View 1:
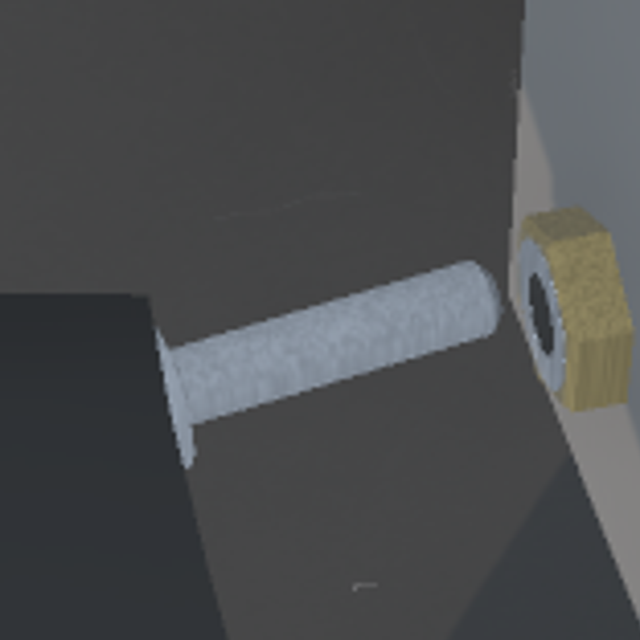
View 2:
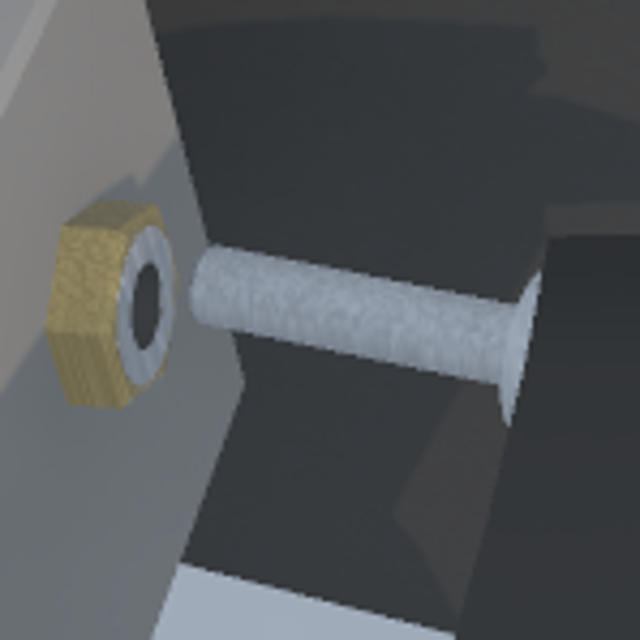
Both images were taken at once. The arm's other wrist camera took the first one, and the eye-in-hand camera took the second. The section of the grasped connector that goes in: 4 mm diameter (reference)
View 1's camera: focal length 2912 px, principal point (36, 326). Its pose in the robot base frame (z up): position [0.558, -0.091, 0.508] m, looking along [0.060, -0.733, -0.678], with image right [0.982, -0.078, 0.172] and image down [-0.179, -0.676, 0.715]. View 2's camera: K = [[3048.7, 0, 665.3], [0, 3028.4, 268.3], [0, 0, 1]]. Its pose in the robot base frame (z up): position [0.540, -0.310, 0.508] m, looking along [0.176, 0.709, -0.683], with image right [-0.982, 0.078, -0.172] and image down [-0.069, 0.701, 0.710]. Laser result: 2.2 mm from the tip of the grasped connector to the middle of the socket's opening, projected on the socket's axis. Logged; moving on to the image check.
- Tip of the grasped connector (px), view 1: (490, 294)
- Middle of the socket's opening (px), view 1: (541, 314)
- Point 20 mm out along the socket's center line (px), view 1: (161, 384)
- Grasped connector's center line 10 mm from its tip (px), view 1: (311, 348)
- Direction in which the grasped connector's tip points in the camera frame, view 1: [0.94, -0.28, 0.17]
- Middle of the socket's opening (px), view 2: (146, 305)
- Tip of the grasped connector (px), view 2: (198, 281)
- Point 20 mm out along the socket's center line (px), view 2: (535, 334)
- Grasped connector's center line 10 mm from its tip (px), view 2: (381, 319)
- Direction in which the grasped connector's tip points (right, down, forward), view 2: [-0.94, -0.19, 0.27]
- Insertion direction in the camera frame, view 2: [-0.98, -0.07, 0.18]
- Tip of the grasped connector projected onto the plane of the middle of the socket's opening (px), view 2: (157, 278)
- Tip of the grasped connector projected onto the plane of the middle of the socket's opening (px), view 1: (530, 286)
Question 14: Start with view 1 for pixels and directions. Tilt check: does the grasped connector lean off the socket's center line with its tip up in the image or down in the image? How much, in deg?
Up, 6.2 degrees
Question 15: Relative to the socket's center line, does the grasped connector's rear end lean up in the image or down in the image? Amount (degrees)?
Down, 6.2 degrees
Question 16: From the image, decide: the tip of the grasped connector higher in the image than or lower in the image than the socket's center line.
Higher
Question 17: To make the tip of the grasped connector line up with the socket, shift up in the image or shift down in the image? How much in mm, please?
Down, 2 mm
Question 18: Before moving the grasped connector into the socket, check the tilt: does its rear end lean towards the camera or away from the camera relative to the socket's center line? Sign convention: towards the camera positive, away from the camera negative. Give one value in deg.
6.4
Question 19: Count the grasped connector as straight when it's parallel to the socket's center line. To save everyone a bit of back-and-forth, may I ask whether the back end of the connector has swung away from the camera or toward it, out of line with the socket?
Toward
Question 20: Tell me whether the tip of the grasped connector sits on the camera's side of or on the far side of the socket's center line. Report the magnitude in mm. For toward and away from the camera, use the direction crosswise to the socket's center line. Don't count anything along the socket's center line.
Far side, 1 mm
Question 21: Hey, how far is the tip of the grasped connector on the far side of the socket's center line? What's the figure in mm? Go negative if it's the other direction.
1
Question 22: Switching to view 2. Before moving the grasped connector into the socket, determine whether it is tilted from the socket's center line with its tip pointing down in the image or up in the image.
Up
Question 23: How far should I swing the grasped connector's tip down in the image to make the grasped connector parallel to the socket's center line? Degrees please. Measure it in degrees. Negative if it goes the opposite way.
7.0
